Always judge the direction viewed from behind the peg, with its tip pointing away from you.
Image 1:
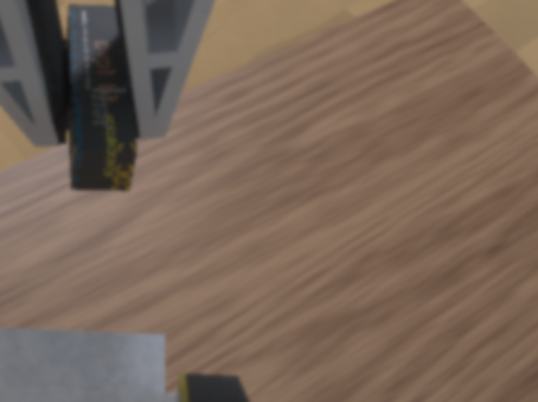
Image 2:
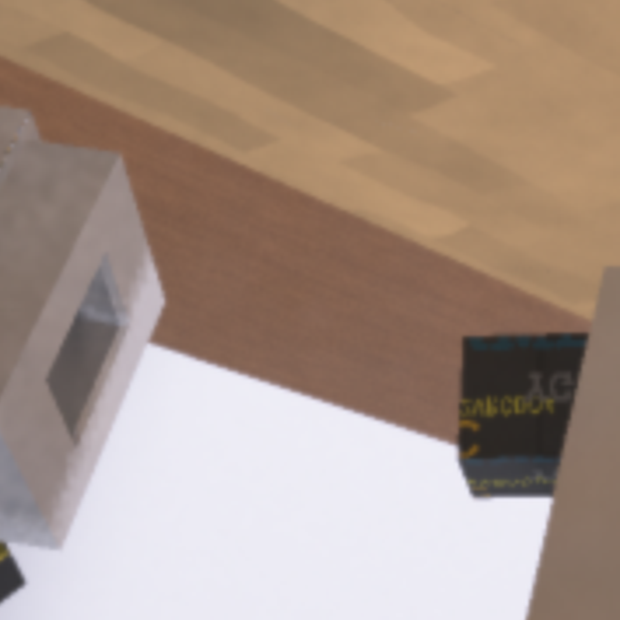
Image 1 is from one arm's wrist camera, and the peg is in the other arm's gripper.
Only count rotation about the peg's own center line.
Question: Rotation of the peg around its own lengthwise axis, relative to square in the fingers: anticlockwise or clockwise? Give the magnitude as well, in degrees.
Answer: 12° anticlockwise
